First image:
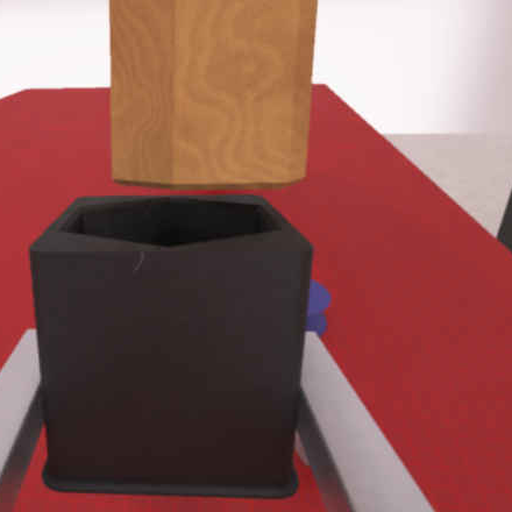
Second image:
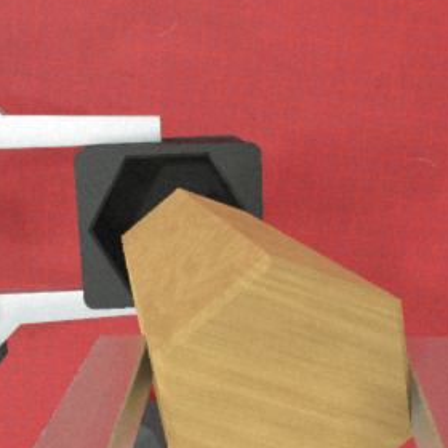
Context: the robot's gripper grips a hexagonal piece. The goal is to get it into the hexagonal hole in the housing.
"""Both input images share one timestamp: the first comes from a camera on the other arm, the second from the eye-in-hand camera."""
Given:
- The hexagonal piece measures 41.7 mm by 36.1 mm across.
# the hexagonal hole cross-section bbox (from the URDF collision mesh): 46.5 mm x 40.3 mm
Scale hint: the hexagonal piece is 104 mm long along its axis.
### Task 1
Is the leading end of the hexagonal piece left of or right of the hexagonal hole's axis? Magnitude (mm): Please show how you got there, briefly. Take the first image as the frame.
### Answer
Leading end at (209, 183), hexagonal hole at (168, 216)
Gap along the axis ≈ 6.1 mm
Pushed straight in, it lands at (208, 211)
Its miss has a component of 40.1 px right
Scale that way ≈ 4.7 px/mm
Offset = 40.1 / 4.7 = 8.5 mm
Final answer: 8.5 mm right

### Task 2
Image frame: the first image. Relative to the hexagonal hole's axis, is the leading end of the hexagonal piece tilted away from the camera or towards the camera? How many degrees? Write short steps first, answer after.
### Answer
If it were straight, the hexagonal piece would be seen about 82° from end-on
It's seen about 86° from end-on
Its back end leans 86 - 82 = 4° away from the camera, so its leading end points towards the camera
Final answer: 4° towards

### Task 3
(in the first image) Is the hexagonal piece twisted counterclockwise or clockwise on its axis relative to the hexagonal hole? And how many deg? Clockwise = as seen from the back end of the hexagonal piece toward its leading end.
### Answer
22° clockwise

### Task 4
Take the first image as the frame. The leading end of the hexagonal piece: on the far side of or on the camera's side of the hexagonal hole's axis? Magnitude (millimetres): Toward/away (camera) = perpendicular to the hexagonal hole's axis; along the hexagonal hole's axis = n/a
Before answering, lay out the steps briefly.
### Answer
Leading end at (209, 183), hexagonal hole at (168, 216)
Gap along the axis ≈ 6.1 mm
Pushed straight in, it lands at (208, 211)
Its miss has a component of 4.9 px away from the camera
Scale that way ≈ 0.95 px/mm
Offset = 4.9 / 0.95 = 5.2 mm
Final answer: 5.2 mm to the far side
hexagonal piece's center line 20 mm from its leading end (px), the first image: (212, 84)
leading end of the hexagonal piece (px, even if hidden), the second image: (190, 259)
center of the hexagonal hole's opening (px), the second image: (171, 226)
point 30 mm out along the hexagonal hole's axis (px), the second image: (175, 243)
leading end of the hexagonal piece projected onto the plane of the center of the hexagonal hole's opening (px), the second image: (189, 255)
